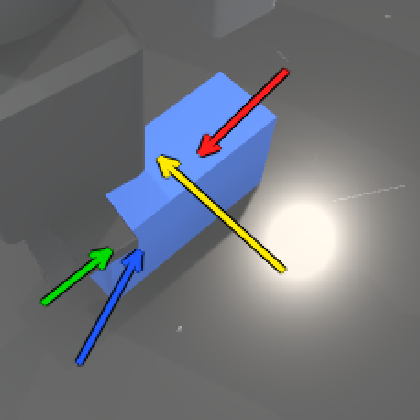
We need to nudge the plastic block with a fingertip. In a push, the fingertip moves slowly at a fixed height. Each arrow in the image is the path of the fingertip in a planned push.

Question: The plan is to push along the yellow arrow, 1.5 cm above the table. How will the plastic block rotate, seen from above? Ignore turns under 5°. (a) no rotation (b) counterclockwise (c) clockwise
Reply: b
